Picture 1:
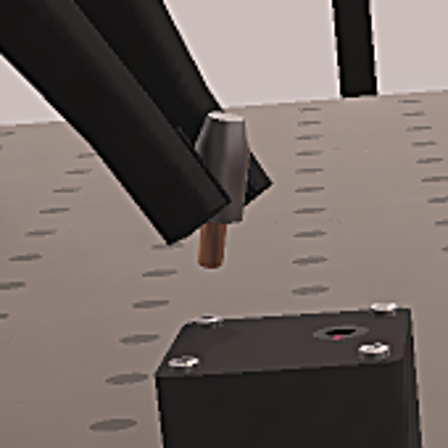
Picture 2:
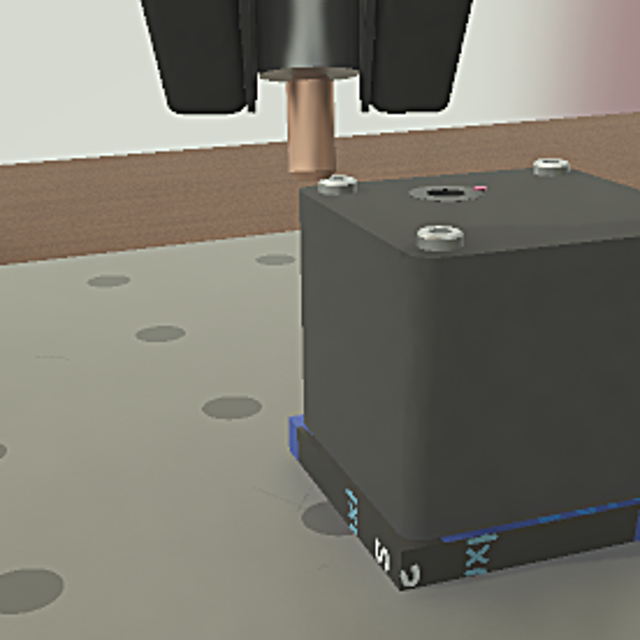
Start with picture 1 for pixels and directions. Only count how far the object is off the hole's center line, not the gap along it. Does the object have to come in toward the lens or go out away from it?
in
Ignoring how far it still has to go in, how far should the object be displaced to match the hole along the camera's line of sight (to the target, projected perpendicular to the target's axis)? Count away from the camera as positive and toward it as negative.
-35 mm
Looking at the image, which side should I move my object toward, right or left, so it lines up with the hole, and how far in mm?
Right, 25 mm
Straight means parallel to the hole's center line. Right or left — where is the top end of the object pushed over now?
It is pushed over to the right.
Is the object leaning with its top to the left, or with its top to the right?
Top to the right
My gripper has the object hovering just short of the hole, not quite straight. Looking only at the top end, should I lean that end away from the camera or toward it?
Away from the camera.
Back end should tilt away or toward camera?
away
